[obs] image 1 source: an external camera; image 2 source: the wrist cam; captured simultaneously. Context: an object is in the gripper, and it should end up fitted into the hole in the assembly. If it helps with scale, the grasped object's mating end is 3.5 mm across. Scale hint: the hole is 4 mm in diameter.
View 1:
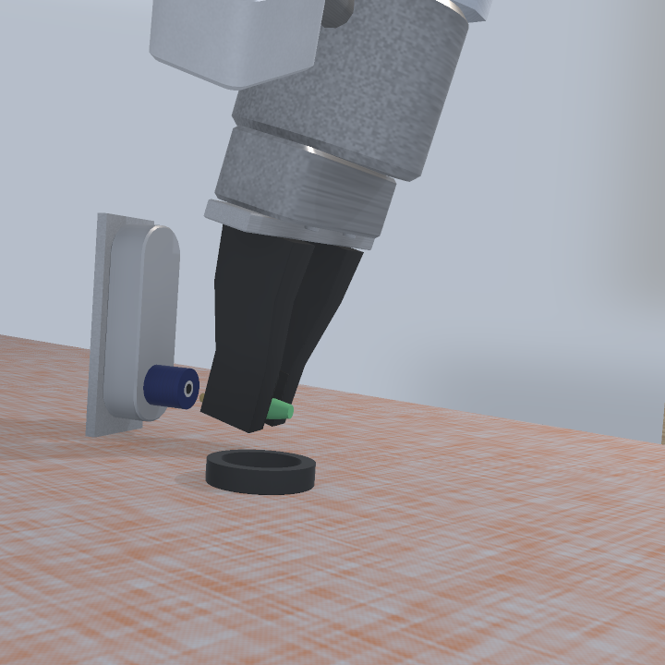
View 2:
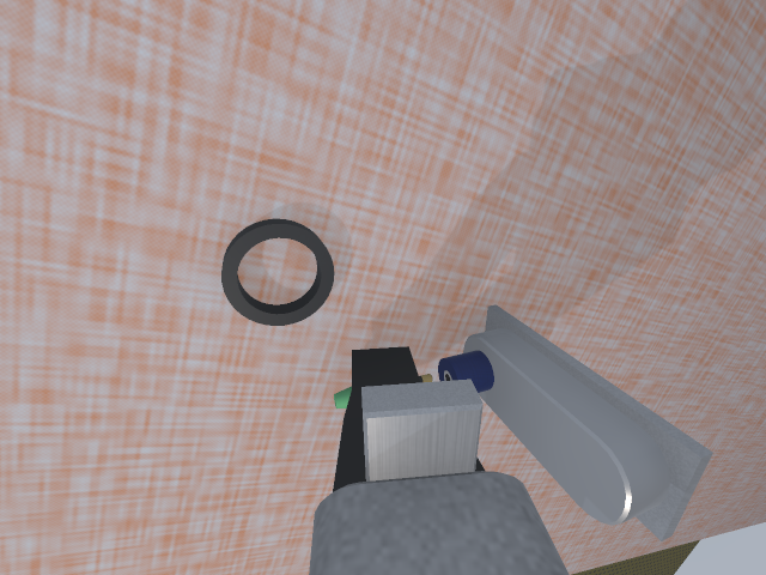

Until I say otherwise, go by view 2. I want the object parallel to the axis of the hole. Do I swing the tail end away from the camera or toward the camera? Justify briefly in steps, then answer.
If it were straight, the object would be seen about 67° from end-on
It's seen about 70° from end-on
Its tail end leans 70 - 67 = 3° away from the camera, so its tip points toward the camera
=> Toward
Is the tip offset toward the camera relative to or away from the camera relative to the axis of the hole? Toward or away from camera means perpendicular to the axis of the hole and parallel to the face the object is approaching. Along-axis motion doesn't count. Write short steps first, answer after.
View 2: tip at [431, 377], hole at [447, 378]
View 1: tip at [200, 397], hole at [188, 388]
Let g be the gap along the axis, d the offset away from view 2's camera, and s the offset downward in view 2
s ≈ -1.8 mm
In view 2 it looks 5.9 mm out along the axis: 0.91 g + 0.42 d = 5.9
In view 1 it looks 2.7 mm across the axis (down is positive): 0.65 d - 0.76 s = 2.7
Solving: g = 5.5 mm, d = 2.0 mm
=> Away
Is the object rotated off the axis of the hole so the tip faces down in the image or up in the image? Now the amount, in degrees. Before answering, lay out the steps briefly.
Tip at [431, 377]
30 mm back along its center line: [354, 396]
If it were straight, that would be at [355, 397]
The difference has a component of 0.7 px up in the image
At about 2.92 px/mm, that's 0.7 / 2.92 = 0.2 mm
Its tail end leans asin(0.2 / 30) = 0° that way
=> 0°
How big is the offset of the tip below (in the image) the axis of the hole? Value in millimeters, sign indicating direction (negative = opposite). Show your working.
Tip at [431, 377], hole at [447, 378]
Gap along the axis ≈ 5.6 mm
Pushed straight in, it lands at [444, 374]
Its miss has a component of 5.0 px up in the image
Scale that way ≈ 2.73 px/mm
Offset = 5.0 / 2.73 = 1.8 mm
=> -1.8
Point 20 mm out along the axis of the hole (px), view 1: [235, 394]
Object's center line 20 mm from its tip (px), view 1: [248, 405]
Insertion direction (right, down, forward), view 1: [-0.92, -0.08, 0.38]
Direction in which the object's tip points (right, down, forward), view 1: [-0.92, -0.11, 0.36]
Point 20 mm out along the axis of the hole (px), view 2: [399, 391]
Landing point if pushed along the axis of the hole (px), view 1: [188, 395]
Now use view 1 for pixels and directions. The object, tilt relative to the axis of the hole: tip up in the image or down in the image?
Up
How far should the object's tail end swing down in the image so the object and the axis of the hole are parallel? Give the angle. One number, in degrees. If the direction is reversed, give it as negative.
-2
